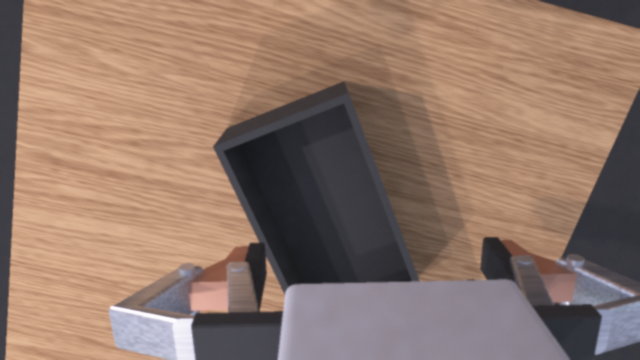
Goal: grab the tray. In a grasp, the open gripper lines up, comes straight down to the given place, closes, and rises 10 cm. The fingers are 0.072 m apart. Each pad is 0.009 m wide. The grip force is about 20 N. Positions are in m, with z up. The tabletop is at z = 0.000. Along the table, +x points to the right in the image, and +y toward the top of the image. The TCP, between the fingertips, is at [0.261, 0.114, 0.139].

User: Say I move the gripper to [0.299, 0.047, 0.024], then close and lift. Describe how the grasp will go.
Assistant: It's held firmly, and lifts cleanly.
